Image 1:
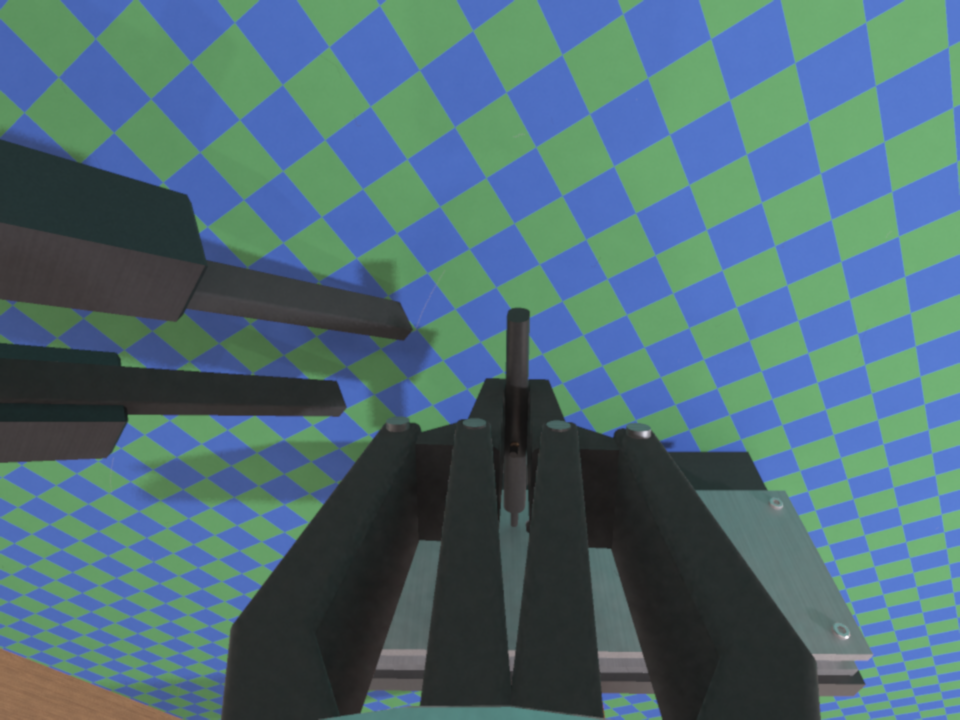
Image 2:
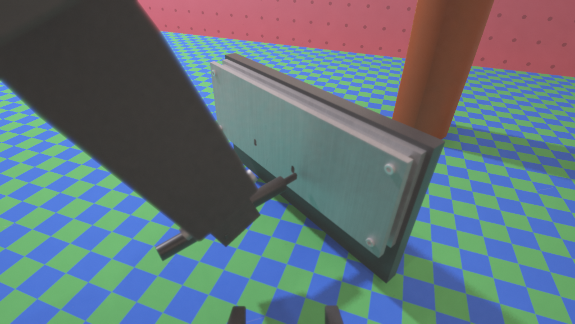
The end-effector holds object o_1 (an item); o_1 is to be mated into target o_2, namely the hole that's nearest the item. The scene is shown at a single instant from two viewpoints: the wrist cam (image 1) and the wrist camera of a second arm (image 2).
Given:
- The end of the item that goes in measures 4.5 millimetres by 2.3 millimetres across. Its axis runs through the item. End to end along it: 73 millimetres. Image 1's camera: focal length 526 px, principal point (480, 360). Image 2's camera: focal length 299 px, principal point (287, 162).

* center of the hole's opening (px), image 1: (529, 526)
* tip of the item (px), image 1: (514, 521)
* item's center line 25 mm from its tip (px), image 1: (515, 463)
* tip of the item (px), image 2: (295, 175)
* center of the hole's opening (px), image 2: (292, 169)
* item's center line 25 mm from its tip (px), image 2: (256, 198)
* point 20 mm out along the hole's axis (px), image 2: (262, 184)
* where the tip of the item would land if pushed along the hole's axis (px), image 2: (298, 174)
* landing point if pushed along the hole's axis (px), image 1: (514, 525)
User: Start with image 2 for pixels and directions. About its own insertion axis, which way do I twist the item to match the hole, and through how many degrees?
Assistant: Counterclockwise, through 8 degrees.
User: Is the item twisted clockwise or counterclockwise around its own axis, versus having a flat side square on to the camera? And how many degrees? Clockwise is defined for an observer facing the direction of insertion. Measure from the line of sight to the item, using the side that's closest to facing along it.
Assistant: Hard to tell from this view: probably between 23° counterclockwise and 74° counterclockwise. A closer look or another angle would help.
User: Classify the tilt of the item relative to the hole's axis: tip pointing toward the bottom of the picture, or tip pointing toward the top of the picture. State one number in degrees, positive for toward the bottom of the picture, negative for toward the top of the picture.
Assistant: -3
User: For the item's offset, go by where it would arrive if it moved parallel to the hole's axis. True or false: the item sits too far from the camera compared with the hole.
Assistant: False
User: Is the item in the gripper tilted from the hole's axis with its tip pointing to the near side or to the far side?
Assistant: near side
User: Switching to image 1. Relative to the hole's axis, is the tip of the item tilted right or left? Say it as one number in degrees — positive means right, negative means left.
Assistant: +1
